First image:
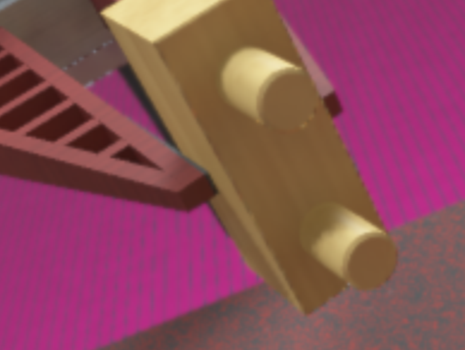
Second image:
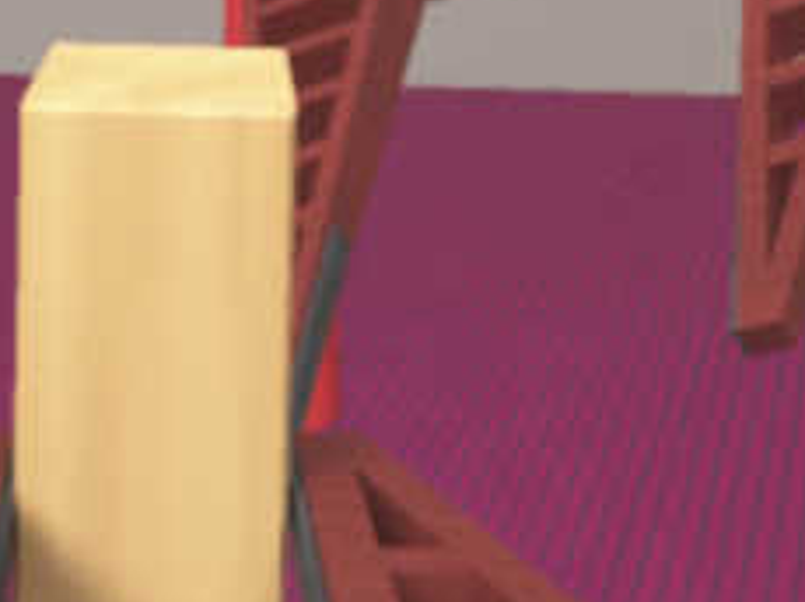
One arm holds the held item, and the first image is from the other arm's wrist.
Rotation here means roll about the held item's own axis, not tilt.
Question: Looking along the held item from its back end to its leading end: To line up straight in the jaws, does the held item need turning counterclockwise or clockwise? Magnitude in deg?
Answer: Counterclockwise, 1°
